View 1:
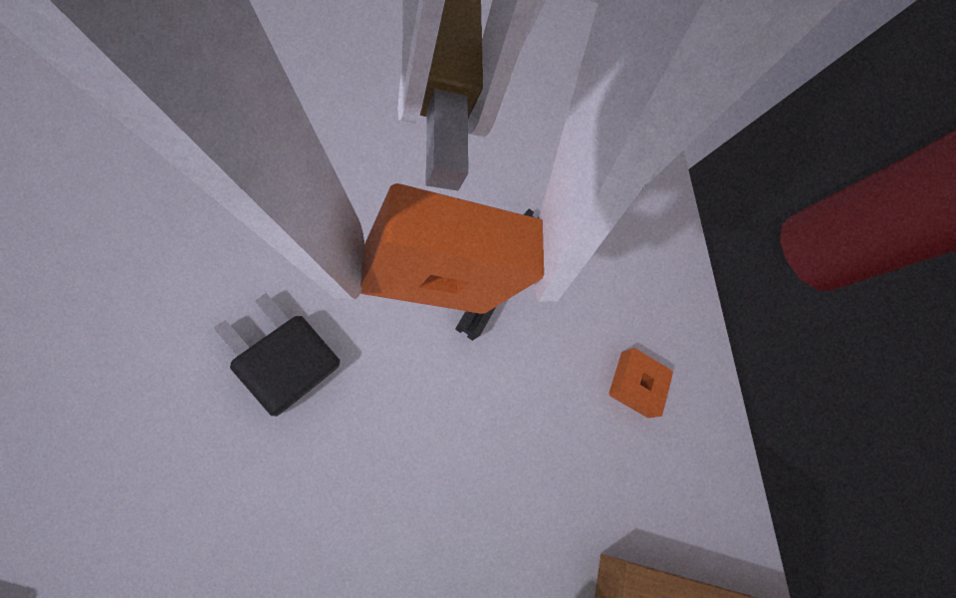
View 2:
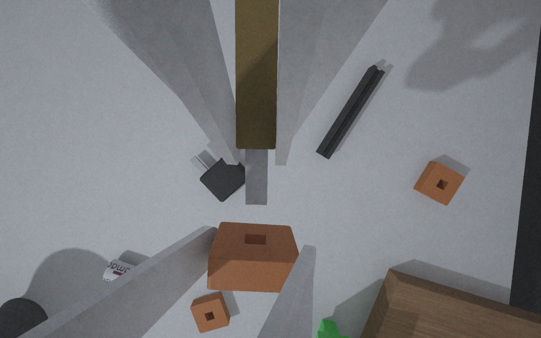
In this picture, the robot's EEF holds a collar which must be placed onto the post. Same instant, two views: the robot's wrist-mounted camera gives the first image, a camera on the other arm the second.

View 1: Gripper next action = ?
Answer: Tilt the collar's back end 3.9 degrees right, pivoting on its leading end. Twist it 3.6 degrees counterclockwise, as seen from its back end. Shift the collar 2.0 mm away from the camera. Then push it straight on.

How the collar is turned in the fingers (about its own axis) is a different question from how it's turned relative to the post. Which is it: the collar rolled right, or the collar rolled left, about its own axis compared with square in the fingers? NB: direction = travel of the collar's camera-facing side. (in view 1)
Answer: right
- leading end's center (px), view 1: (448, 234)
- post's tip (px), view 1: (446, 179)
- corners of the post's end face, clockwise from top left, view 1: (433, 167), (468, 173), (458, 190), (425, 185)
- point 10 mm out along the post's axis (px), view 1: (446, 218)
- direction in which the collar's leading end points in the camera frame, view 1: [0.05, -0.95, 0.31]
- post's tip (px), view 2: (256, 201)
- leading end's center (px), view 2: (255, 239)
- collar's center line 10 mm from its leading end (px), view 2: (253, 261)
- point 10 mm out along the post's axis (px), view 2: (256, 225)
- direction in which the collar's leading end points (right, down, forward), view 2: [0.09, -0.98, -0.18]
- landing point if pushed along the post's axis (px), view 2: (256, 203)
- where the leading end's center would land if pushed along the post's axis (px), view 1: (448, 175)
